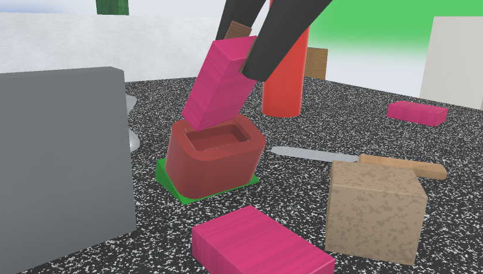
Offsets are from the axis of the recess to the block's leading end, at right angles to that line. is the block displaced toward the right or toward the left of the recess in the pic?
toward the left
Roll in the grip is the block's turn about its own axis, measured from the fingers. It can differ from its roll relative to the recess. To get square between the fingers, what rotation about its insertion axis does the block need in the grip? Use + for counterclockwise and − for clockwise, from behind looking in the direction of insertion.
-14.2°
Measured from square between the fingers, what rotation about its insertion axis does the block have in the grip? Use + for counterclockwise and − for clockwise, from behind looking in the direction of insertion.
14.2°
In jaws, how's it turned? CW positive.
-14.2°
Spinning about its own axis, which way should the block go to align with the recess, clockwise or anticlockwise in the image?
It should go clockwise.
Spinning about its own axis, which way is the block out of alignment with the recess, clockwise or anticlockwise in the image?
It's out anticlockwise.
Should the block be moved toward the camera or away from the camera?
toward the camera
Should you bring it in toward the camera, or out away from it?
In toward the camera
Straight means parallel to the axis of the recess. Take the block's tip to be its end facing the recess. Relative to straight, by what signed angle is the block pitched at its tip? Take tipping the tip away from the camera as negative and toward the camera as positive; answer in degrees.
-4.9°
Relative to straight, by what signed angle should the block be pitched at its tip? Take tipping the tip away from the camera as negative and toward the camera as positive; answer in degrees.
+4.9°
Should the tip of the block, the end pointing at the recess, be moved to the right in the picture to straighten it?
Yes
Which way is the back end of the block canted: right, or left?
It's canted right.
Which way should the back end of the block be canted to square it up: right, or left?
It should be canted left.
